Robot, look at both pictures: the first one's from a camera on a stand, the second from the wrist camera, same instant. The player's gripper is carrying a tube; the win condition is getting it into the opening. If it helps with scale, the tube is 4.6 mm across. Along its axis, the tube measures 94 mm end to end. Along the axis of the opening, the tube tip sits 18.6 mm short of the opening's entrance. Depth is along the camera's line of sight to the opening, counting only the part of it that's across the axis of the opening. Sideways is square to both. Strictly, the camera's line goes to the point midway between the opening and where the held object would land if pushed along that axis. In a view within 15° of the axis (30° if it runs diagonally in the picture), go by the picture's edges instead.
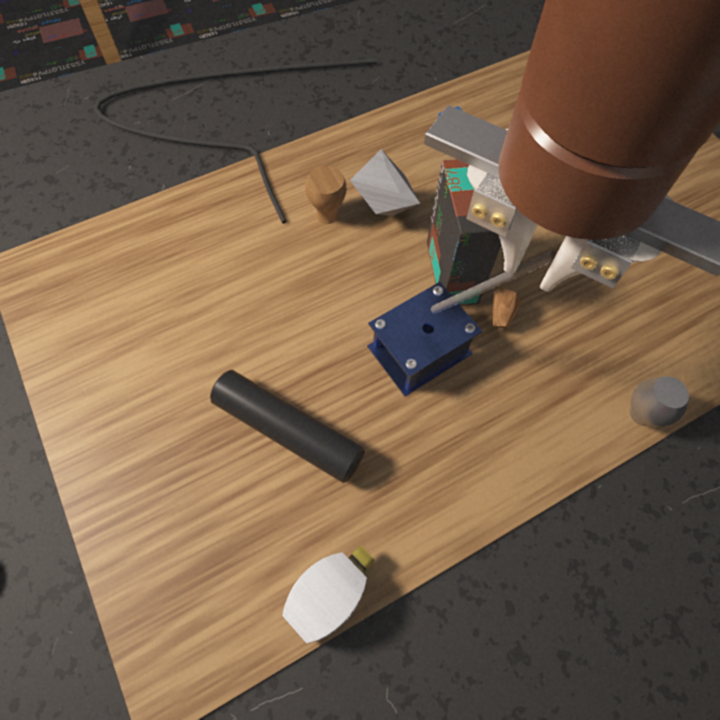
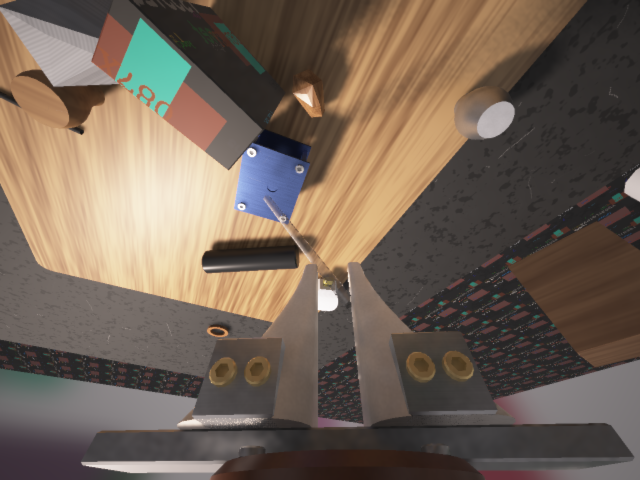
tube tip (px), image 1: (434, 309)
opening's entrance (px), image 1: (428, 328)
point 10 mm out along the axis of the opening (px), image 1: (430, 320)
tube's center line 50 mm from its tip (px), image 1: (489, 284)
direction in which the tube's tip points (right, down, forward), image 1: [-0.43, 0.17, 0.89]
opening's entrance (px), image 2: (272, 187)
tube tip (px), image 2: (267, 198)
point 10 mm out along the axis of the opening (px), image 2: (269, 194)
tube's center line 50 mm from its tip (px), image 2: (299, 239)
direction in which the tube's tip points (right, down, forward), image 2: [-0.48, -0.53, 0.70]
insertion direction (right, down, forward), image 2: [0.00, -0.66, 0.75]
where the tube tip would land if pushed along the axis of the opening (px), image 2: (271, 184)
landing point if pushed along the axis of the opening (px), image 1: (430, 325)

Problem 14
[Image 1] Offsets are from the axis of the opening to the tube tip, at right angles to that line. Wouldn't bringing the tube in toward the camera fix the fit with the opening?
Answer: Yes

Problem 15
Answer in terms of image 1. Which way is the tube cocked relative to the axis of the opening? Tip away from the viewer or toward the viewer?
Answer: away

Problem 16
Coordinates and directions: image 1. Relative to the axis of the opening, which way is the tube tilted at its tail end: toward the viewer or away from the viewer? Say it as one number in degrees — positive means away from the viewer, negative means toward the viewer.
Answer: -7

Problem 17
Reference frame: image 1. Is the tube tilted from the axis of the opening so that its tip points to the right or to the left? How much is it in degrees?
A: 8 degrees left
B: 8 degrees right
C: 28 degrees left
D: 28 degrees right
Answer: C

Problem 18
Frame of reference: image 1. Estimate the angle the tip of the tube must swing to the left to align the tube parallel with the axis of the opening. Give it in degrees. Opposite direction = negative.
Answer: -28
